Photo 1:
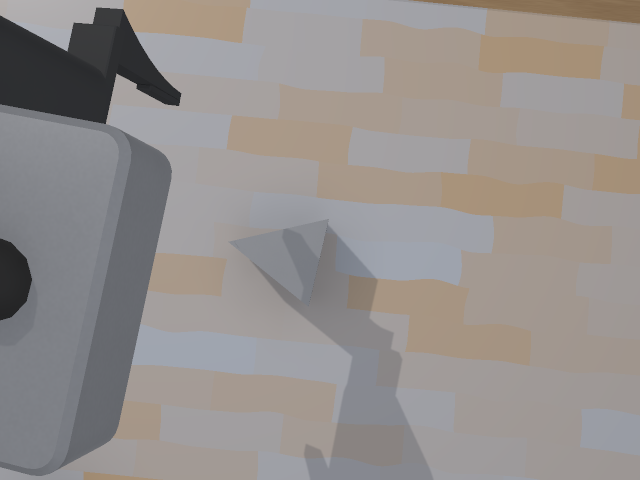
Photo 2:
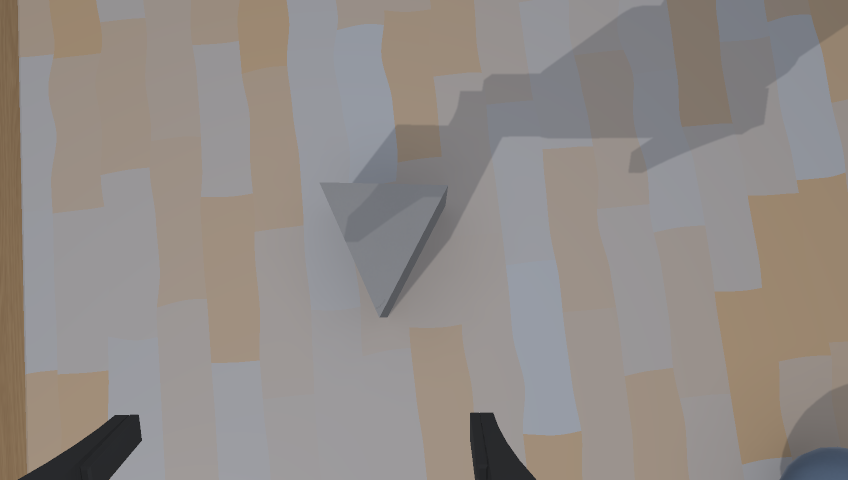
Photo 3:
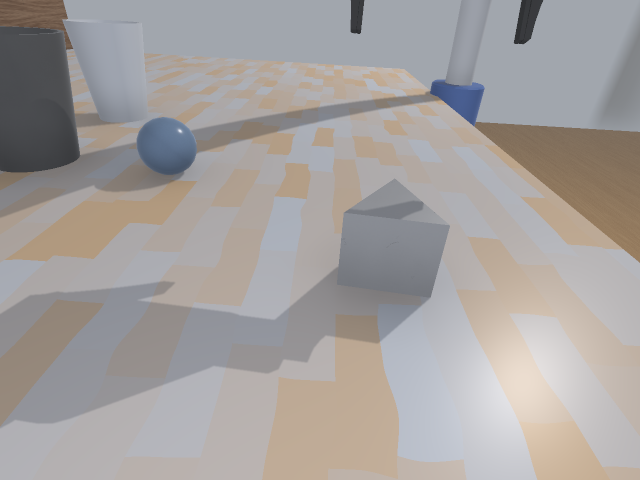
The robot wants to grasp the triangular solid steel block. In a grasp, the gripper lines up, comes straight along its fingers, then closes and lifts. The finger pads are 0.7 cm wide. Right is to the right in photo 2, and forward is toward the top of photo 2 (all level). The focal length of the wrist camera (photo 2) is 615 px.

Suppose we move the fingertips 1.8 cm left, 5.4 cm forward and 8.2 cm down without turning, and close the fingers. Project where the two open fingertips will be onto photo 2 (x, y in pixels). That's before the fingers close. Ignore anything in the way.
(202, 240) and (406, 238)

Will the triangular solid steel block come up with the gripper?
No.

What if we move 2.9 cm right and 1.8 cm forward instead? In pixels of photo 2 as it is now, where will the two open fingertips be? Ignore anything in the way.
(268, 347) and (593, 345)

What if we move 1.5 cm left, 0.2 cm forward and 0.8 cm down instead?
(97, 412) and (406, 410)
